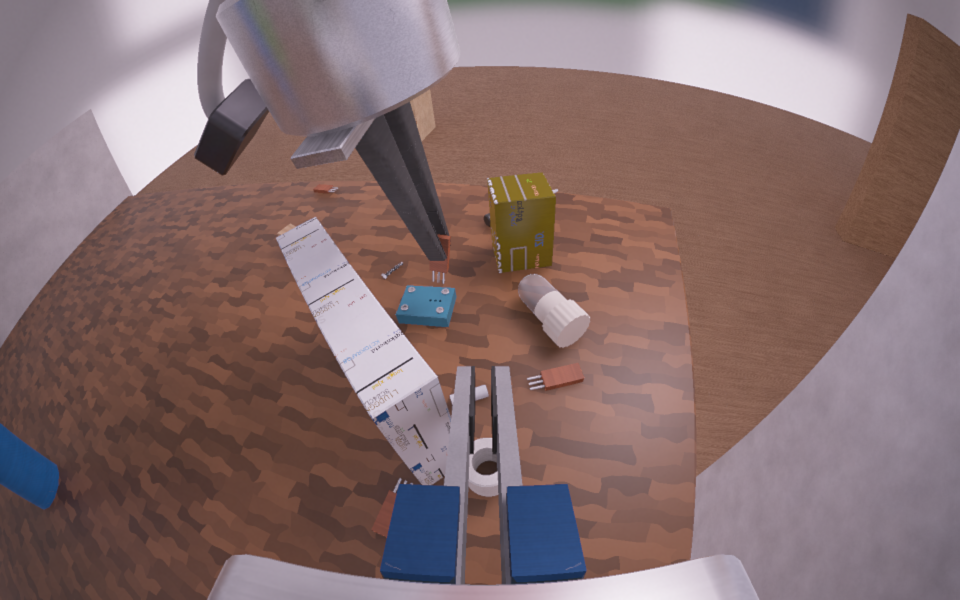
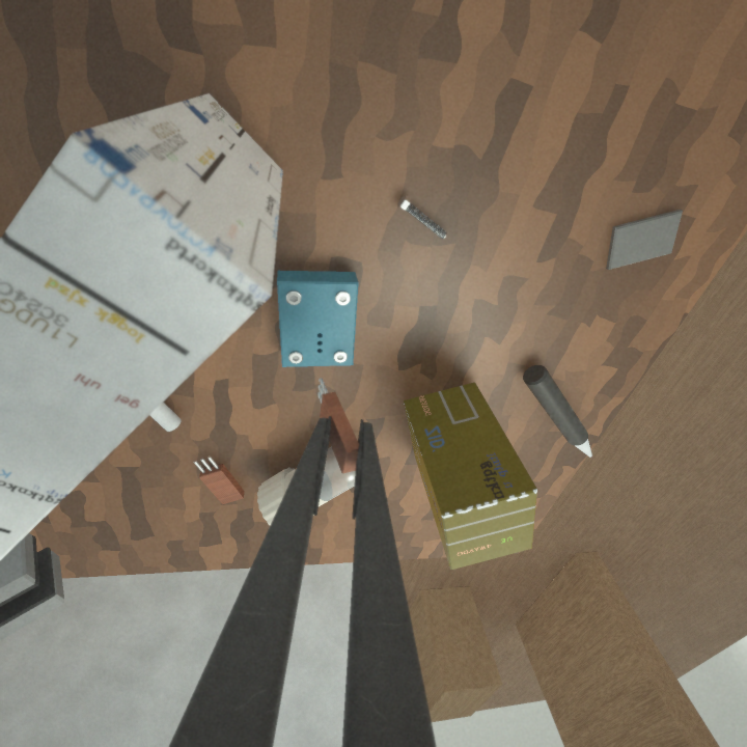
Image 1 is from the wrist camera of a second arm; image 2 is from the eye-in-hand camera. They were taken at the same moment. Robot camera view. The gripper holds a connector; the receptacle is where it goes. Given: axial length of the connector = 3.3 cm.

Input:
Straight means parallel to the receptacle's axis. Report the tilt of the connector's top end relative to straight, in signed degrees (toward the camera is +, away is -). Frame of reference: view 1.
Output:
-10°

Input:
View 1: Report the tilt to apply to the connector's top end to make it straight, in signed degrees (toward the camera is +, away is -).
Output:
+10°

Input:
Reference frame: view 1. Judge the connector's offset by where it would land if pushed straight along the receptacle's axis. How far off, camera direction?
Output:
3.2 mm too close to the camera.

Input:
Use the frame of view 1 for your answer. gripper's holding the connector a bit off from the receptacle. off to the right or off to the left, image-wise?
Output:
to the right

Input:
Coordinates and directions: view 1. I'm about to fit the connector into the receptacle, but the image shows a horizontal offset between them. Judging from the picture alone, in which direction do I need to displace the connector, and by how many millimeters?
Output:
Left, 4.9 mm.

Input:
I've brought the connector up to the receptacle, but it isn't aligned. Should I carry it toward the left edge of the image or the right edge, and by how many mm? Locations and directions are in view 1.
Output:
The left edge, 4.9 mm

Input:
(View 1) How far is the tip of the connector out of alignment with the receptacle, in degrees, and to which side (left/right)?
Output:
13 degrees, left

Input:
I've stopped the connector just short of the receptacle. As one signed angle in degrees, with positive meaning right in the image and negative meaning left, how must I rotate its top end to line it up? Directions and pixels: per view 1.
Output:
-13°

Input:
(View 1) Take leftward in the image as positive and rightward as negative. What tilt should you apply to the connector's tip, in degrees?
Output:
-13°
